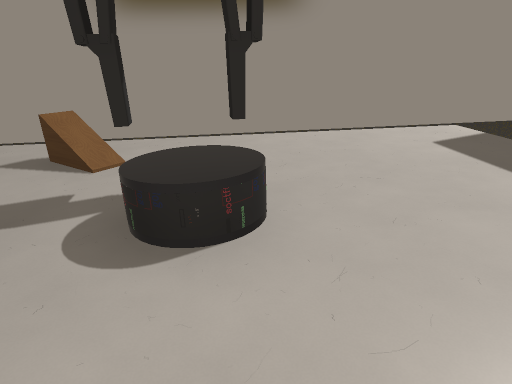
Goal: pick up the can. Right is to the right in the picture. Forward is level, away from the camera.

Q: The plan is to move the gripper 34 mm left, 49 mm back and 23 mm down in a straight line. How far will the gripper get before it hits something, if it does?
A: About 41 mm
